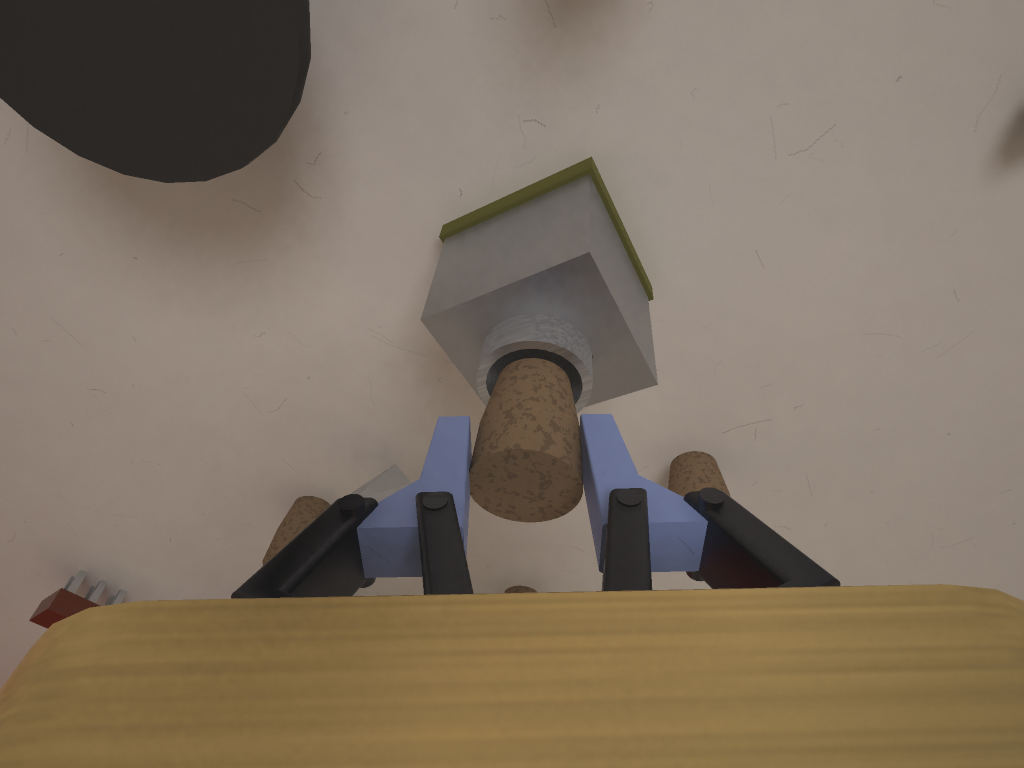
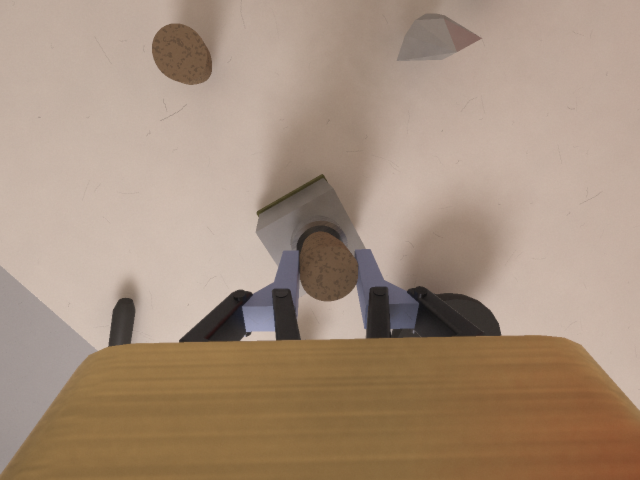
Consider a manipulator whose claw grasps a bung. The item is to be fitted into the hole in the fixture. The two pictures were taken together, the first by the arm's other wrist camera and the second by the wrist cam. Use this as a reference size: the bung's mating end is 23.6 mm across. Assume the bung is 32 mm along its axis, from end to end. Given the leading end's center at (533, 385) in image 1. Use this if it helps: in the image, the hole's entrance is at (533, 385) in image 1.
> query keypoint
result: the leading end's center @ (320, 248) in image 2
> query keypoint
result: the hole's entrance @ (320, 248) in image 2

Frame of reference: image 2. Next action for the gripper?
It's lined up and straight, so push it straight in.
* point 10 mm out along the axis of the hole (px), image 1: (531, 414)
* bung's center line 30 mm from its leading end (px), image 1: (525, 480)
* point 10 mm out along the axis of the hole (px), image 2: (322, 255)
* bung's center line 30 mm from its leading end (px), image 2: (329, 272)
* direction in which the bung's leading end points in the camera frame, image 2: [-0.13, -0.29, 0.95]
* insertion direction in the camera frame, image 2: [-0.12, -0.29, 0.95]
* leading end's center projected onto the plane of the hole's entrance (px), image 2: (320, 248)
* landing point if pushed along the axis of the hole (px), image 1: (533, 385)
